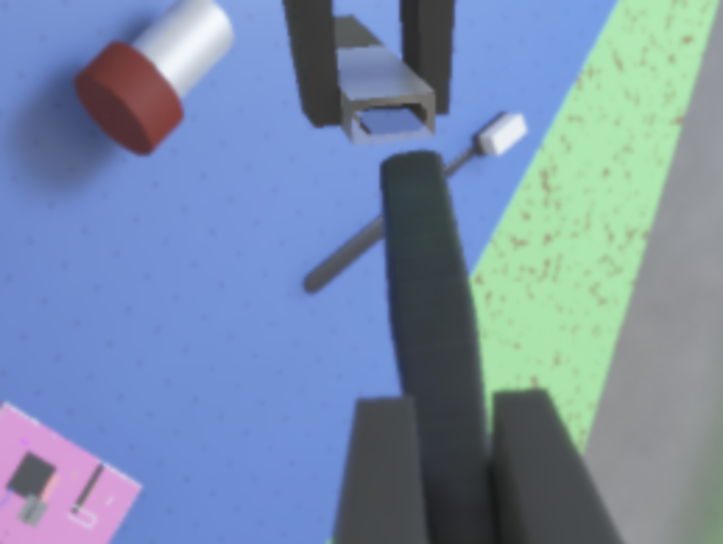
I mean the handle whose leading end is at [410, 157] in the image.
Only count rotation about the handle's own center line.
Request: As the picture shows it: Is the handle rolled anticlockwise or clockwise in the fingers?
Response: Anticlockwise

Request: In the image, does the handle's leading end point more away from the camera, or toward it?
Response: Away
